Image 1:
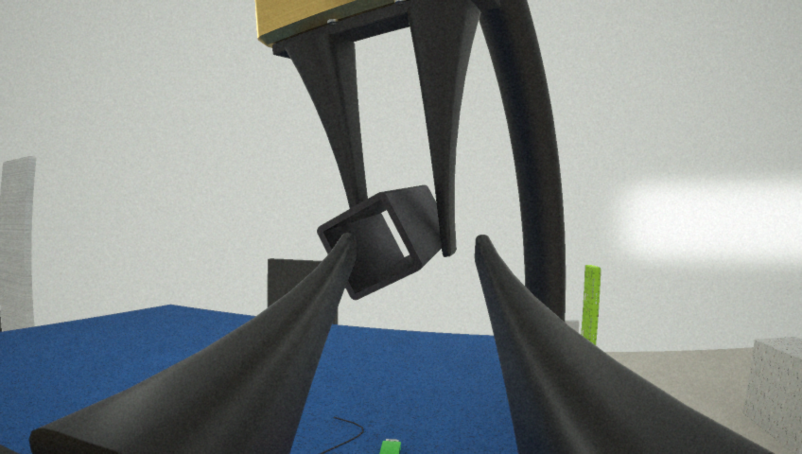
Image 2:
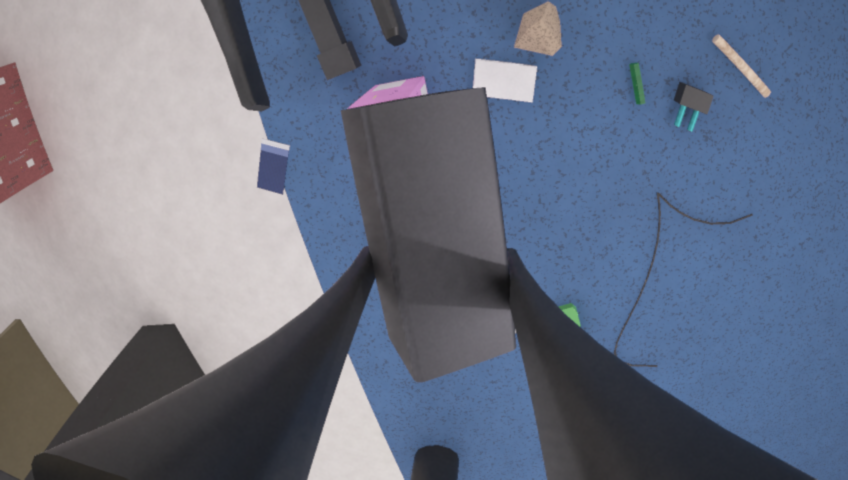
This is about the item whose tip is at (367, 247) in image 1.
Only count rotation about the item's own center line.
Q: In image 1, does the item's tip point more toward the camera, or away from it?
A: toward
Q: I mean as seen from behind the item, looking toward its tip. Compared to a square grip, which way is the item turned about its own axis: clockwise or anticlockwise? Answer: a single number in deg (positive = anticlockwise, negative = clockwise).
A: -22
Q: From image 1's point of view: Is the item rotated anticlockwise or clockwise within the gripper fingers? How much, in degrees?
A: 22° anticlockwise
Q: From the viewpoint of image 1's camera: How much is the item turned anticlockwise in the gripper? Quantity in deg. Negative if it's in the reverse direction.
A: 22
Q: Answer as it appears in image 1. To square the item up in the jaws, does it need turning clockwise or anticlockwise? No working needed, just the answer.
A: clockwise
